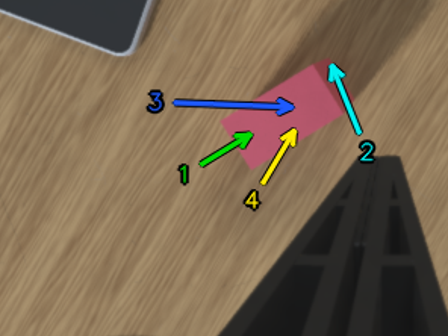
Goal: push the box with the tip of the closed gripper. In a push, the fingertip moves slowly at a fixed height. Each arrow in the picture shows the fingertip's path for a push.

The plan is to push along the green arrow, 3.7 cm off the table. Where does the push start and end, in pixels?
From [201, 164] to [249, 135]

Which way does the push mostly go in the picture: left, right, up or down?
right

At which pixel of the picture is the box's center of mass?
[292, 109]

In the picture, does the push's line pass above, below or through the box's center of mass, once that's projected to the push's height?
Through it

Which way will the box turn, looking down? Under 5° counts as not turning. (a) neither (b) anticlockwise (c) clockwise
a
